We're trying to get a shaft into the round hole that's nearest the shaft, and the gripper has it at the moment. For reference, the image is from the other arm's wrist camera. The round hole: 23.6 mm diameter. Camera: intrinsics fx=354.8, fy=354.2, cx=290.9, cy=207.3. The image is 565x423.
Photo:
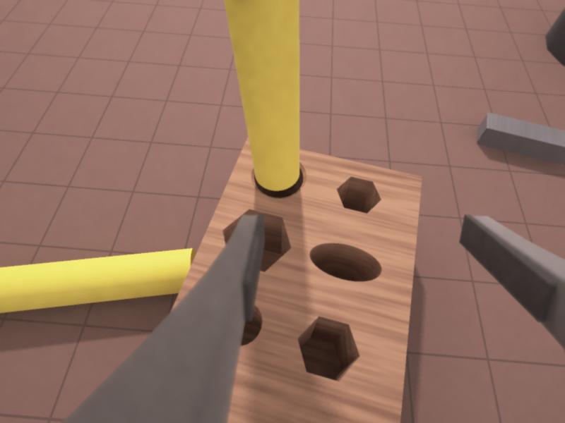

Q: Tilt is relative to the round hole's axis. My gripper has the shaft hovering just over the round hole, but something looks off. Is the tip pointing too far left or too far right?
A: Too far right.

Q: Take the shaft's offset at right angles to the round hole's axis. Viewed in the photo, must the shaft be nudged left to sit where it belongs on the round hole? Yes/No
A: No

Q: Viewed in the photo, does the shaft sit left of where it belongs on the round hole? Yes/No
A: Yes

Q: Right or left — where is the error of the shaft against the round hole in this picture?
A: Left
